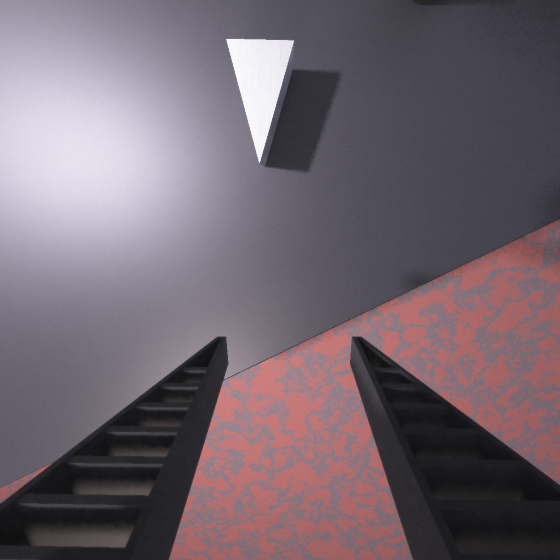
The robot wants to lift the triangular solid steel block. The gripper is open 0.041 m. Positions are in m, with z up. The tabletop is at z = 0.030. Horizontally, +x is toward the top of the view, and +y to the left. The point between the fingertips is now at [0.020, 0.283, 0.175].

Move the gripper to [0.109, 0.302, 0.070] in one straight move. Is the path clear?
Yes.
